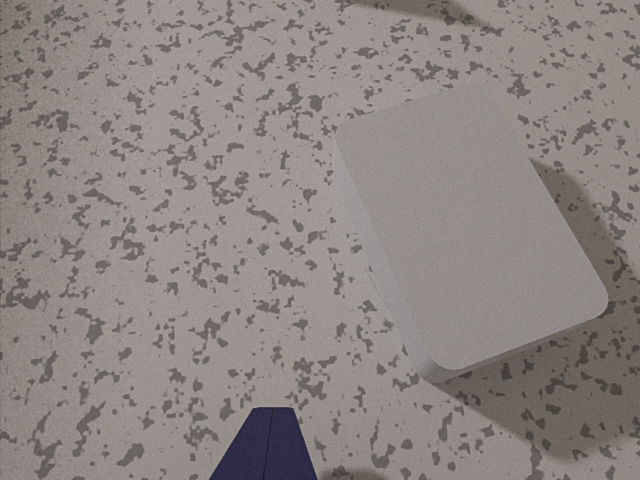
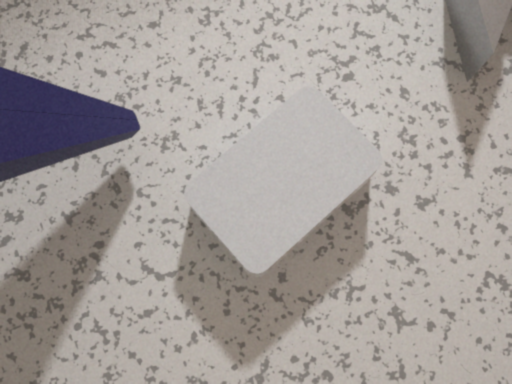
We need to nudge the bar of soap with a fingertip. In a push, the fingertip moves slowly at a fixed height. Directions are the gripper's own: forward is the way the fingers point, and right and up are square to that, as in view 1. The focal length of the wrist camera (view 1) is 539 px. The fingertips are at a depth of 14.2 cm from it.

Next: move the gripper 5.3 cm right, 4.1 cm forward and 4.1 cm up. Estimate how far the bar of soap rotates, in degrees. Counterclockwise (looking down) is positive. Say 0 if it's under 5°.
0

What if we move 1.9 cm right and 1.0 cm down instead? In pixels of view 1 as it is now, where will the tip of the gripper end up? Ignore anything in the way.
(343, 446)
